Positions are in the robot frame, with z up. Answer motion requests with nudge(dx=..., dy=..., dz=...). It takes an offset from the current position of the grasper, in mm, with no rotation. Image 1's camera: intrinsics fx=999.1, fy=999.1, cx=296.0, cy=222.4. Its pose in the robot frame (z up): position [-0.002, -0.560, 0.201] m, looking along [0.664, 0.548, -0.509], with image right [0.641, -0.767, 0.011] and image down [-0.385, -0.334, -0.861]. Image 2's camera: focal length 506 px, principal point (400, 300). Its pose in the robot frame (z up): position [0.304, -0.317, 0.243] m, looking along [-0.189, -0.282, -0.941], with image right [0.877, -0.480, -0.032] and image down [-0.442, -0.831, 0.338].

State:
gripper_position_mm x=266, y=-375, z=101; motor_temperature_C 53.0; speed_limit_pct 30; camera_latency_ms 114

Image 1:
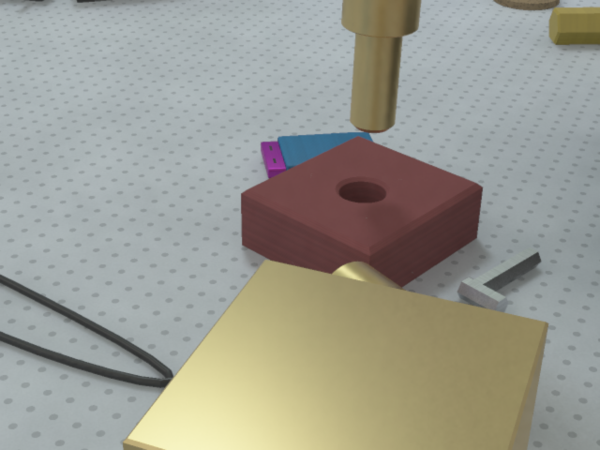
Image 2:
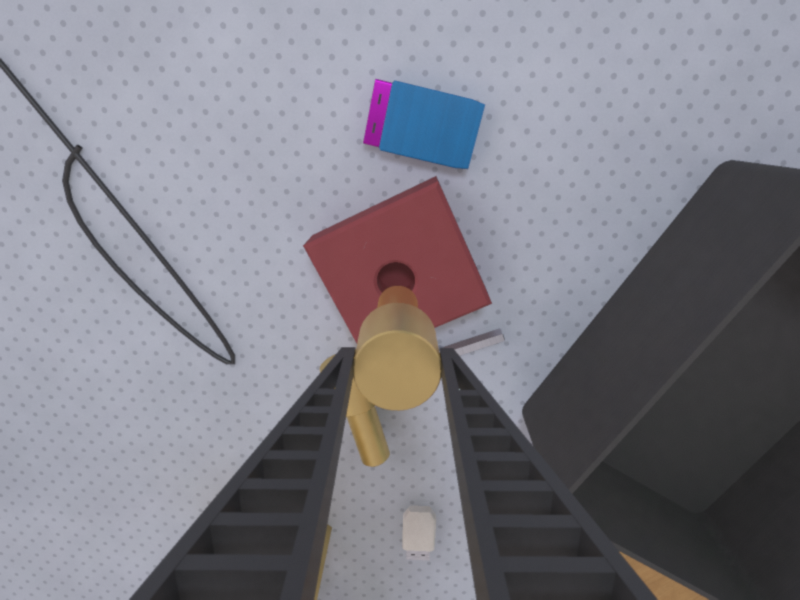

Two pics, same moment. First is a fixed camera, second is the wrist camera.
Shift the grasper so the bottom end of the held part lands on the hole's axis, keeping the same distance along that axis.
nudge(dx=-1, dy=2, dz=0)
